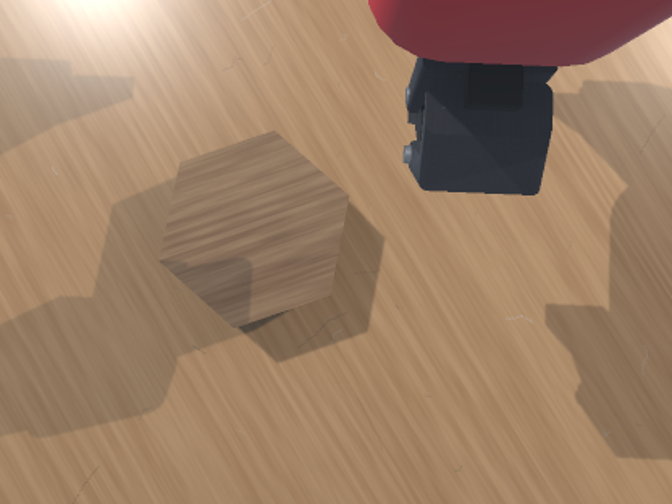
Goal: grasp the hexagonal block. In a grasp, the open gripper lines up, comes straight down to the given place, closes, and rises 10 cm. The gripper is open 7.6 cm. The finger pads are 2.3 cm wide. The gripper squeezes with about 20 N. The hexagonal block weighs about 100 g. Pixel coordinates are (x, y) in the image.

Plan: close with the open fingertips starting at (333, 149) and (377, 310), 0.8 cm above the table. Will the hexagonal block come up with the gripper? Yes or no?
No
